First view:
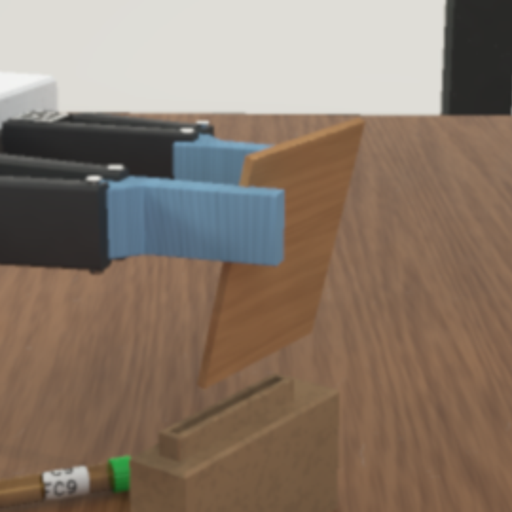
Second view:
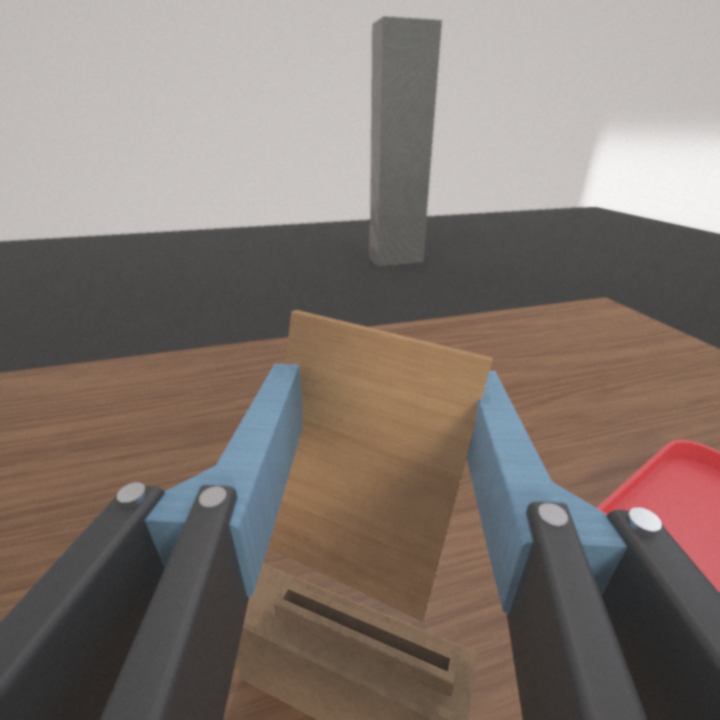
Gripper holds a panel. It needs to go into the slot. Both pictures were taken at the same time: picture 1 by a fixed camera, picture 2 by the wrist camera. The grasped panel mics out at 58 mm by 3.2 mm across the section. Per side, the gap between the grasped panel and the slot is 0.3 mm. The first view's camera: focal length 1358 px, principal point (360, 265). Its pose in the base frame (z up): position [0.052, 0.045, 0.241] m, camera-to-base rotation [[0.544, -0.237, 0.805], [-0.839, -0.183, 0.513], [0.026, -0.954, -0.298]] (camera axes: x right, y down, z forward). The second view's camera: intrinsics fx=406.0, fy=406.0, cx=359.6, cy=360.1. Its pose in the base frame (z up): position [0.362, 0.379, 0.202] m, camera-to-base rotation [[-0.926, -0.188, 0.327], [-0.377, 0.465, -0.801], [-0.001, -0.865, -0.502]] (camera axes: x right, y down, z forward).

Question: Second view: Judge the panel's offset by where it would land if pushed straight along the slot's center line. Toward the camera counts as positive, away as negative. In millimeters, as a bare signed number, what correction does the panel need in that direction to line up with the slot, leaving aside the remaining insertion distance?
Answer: 8.0
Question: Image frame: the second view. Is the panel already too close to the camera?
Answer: No
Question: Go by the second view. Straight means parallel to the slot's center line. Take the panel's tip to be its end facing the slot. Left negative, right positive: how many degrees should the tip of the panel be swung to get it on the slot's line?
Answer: 10°
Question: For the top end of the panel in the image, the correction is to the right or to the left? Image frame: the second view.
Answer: left
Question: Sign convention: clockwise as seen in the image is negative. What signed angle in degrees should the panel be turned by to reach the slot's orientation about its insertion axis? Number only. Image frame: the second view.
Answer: 2
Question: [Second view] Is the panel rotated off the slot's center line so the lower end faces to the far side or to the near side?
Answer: near side
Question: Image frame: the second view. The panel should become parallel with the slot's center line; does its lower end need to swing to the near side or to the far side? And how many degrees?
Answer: far side, 14°
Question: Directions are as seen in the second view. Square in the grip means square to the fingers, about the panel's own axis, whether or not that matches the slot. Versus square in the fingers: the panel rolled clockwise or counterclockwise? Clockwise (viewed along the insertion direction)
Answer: clockwise
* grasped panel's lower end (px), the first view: (256, 357)
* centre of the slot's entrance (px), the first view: (229, 403)
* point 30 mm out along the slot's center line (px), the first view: (229, 320)
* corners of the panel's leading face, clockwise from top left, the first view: (196, 385), (304, 329), (311, 333), (204, 389)
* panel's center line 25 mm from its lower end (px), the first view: (271, 296)
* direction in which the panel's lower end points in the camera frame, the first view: [-0.23, 0.85, 0.48]
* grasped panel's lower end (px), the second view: (340, 578)
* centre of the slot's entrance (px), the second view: (361, 626)
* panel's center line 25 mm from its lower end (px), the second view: (351, 514)
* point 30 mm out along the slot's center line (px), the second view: (361, 572)
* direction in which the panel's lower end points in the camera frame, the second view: [-0.16, 0.95, 0.28]
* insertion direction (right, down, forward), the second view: [0.00, 0.86, 0.50]
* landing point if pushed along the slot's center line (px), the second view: (341, 603)
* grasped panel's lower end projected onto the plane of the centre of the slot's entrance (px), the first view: (256, 397)
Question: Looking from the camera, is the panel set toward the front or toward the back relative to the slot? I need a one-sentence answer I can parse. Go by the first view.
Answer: It is set toward the back.
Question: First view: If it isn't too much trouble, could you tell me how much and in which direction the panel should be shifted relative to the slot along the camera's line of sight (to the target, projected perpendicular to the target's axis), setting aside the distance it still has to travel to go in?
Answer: 4.8 mm toward the camera
